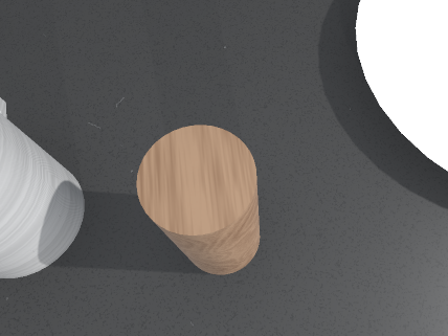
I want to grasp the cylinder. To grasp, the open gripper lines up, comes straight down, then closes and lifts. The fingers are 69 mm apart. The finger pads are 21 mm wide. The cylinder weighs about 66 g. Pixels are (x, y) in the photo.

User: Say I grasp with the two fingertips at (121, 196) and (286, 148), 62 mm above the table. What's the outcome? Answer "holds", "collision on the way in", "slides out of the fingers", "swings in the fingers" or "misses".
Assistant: holds
